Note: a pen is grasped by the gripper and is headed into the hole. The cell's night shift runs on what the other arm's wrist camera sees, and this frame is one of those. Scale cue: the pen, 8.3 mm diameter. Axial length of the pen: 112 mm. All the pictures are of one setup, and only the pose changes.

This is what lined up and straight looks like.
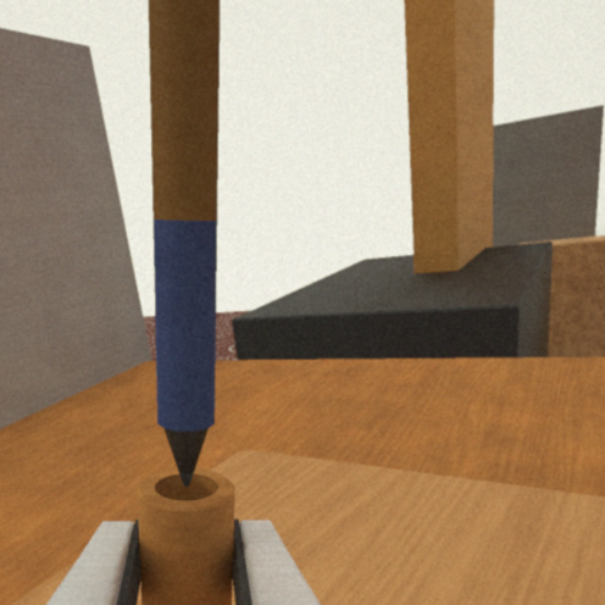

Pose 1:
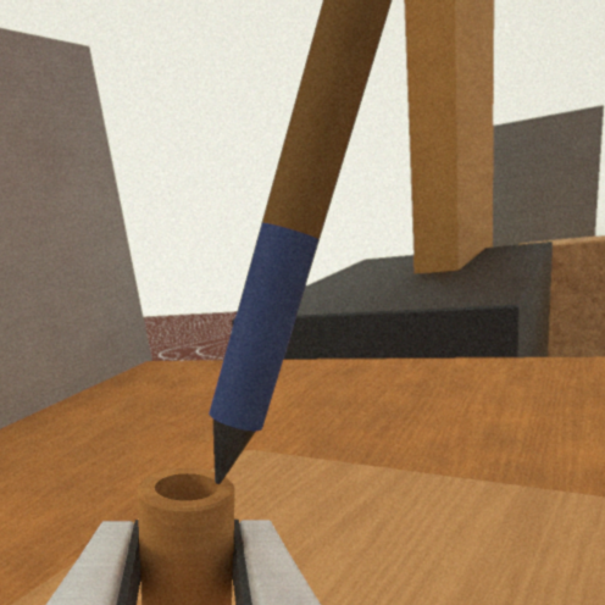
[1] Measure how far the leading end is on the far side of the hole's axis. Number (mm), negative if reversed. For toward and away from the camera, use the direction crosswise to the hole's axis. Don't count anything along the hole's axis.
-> 0.6
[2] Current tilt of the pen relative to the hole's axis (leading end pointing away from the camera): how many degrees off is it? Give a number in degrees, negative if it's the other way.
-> -4
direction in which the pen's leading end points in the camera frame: [-0.27, 0.93, 0.26]

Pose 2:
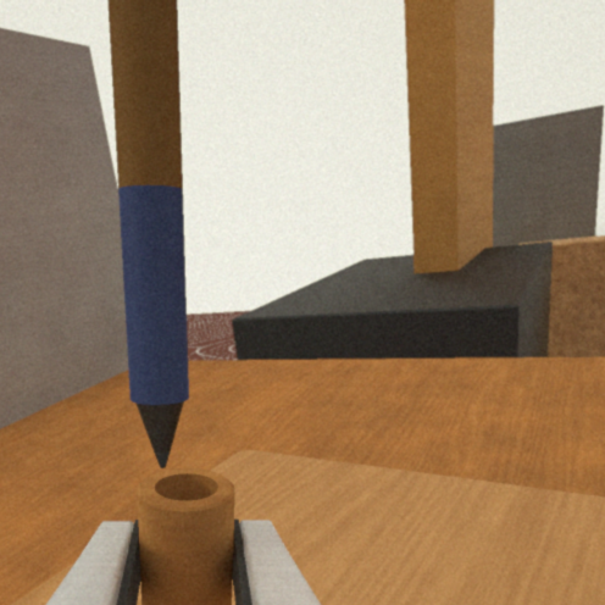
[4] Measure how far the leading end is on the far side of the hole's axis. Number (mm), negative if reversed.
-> -1.6
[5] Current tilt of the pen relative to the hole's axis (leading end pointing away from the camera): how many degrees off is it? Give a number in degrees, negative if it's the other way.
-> -5
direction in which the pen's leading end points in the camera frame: [0.01, 0.96, 0.27]

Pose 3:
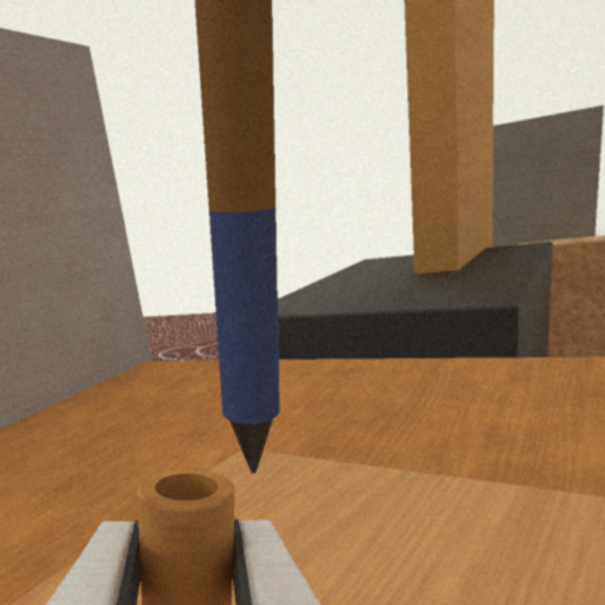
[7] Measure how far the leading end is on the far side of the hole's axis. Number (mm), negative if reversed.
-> 0.7
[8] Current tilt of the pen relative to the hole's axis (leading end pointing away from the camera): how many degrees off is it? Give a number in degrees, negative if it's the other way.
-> 7
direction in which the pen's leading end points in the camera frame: [0.05, 0.88, 0.47]

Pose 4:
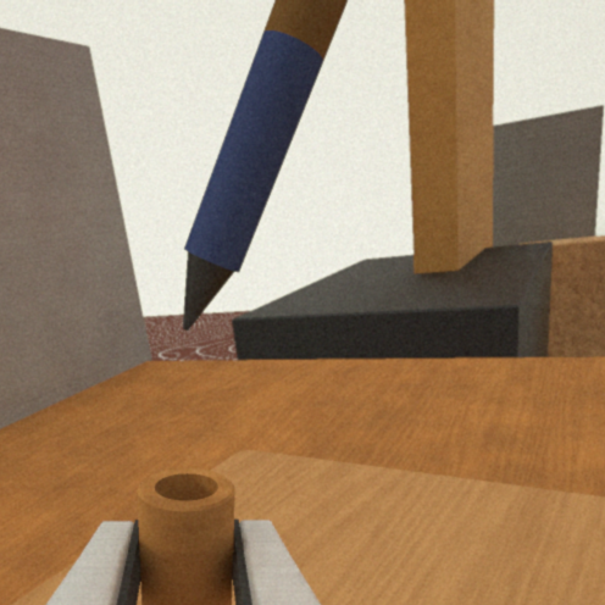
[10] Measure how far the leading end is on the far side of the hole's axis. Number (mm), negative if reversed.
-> 3.6
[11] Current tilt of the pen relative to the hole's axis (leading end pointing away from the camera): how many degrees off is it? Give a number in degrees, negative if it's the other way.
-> 0
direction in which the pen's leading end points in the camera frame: [-0.38, 0.88, 0.29]

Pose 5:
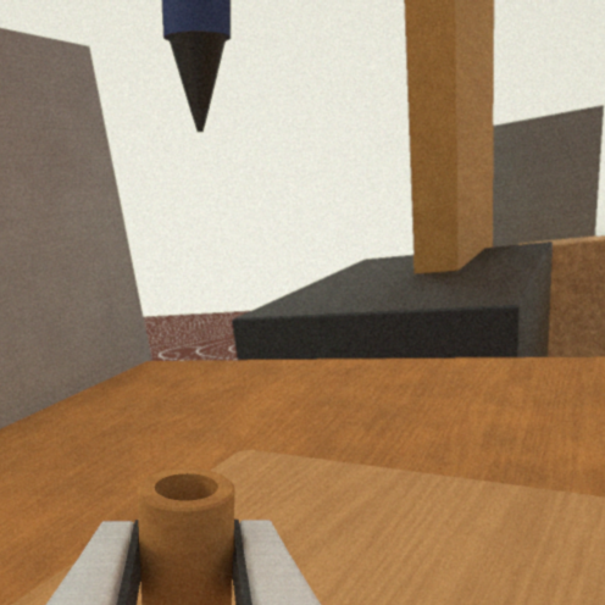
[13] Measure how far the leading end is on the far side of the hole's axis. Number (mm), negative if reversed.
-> 3.8
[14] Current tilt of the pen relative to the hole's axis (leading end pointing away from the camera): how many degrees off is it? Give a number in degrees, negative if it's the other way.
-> 3
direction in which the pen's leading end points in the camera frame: [0.01, 0.91, 0.41]
